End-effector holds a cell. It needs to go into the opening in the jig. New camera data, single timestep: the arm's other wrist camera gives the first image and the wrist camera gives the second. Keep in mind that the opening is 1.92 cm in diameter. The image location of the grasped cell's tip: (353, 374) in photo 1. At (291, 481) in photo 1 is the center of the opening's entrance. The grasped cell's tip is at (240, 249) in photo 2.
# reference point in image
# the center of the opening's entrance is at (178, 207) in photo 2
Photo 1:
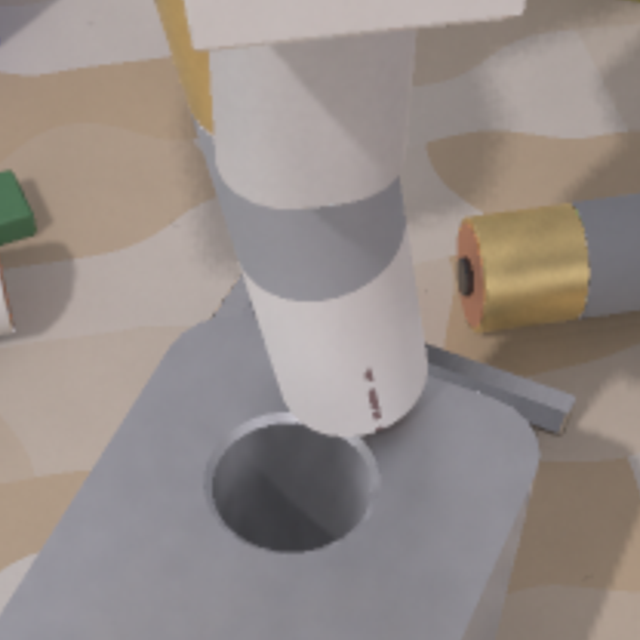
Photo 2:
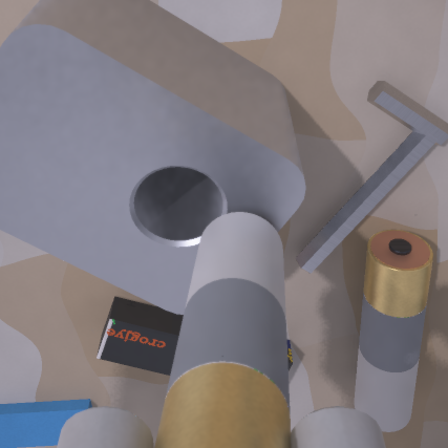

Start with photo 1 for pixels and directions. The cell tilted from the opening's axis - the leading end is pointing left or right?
Right
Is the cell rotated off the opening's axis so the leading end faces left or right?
Right
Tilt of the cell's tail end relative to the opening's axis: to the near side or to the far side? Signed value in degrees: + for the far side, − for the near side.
-6
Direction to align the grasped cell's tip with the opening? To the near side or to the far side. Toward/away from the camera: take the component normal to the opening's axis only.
Near side
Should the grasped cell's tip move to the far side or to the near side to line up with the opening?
Near side
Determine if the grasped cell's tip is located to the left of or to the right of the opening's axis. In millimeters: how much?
Right, 7.1 mm
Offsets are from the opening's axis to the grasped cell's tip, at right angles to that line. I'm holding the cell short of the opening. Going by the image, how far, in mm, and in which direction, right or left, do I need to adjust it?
7.1 mm, left
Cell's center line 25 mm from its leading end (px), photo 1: (321, 238)
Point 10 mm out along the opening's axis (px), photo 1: (291, 427)
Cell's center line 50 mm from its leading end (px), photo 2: (225, 428)
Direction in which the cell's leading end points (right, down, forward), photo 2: [0.08, -0.22, 0.97]
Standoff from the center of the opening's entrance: 1.8 mm
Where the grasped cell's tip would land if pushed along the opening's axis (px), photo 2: (240, 244)
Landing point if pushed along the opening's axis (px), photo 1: (353, 383)
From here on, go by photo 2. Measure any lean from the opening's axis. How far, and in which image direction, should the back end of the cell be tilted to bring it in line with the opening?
5° to the right
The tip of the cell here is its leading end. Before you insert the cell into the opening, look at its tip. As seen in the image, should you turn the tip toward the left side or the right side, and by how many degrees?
The left side, 5 degrees
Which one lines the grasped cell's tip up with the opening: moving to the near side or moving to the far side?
Near side
